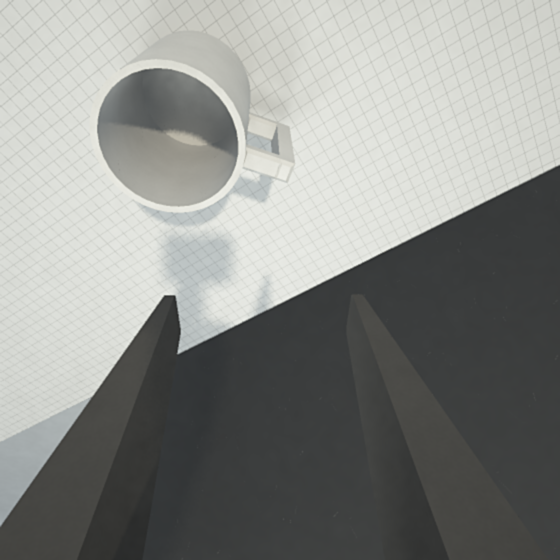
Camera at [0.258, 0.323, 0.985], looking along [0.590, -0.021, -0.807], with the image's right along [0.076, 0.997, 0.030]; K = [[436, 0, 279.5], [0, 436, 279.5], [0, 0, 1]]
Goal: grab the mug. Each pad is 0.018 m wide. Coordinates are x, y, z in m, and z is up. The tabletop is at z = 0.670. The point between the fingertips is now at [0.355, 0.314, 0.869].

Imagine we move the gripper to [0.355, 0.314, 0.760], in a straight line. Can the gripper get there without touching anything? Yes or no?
No

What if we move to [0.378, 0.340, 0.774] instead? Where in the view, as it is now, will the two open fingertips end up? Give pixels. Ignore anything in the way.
[262, 227] and [368, 227]

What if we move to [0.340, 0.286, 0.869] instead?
[85, 283] and [266, 283]
